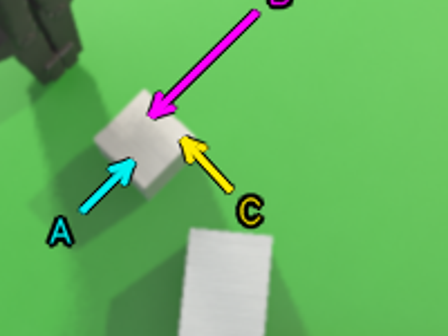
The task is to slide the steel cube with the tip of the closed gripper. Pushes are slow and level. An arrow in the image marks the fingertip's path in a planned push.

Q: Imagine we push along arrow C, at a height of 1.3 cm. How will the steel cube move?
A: It slides, and turns counterclockwise by about 20° (seen from above).
